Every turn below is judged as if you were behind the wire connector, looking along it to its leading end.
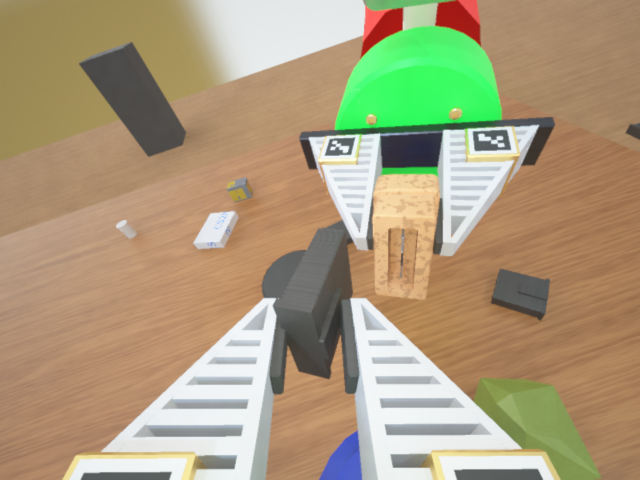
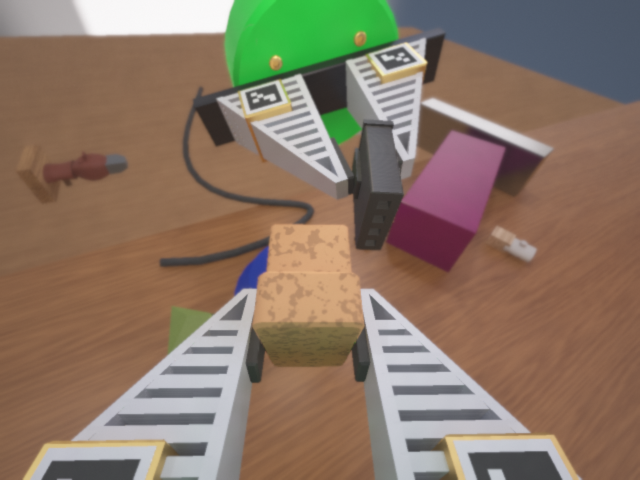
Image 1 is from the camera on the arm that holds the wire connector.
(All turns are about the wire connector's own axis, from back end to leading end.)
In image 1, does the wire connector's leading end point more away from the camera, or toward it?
Away

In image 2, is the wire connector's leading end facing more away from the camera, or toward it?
Toward

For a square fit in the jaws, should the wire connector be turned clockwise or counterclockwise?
Clockwise

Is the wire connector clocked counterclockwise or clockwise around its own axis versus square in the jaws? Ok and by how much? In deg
Counterclockwise, 10°
